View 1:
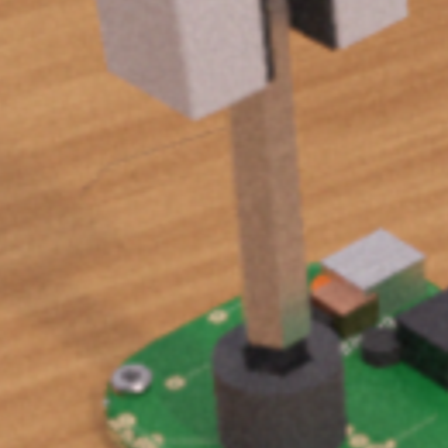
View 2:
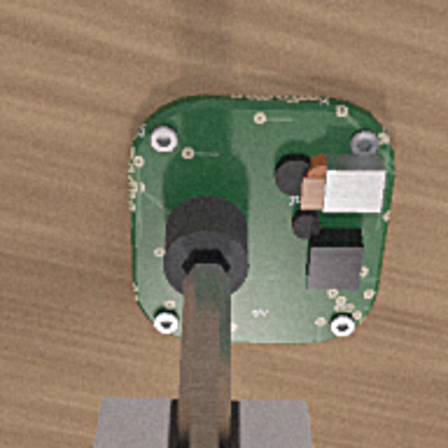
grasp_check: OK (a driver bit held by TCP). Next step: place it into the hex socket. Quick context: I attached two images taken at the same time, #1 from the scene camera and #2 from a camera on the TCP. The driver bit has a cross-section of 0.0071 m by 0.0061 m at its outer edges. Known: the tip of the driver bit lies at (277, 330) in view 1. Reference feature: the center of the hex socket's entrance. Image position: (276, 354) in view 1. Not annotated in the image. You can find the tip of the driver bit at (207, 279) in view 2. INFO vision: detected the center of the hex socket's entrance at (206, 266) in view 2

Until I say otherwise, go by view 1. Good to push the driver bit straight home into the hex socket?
Yes. It's lined up and straight, so push it straight in.
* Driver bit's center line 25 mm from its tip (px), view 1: (260, 116)
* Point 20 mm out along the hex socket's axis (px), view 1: (263, 186)
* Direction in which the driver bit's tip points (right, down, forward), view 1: [0.10, 0.87, 0.49]
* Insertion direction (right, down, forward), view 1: [0.10, 0.87, 0.49]
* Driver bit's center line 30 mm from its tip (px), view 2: (204, 416)
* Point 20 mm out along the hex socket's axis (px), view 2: (204, 351)
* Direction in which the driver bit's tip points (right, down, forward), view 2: [0.00, -0.70, 0.72]
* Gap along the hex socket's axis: 2.9 mm
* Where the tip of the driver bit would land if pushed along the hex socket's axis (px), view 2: (207, 267)
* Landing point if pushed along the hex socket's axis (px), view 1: (279, 354)
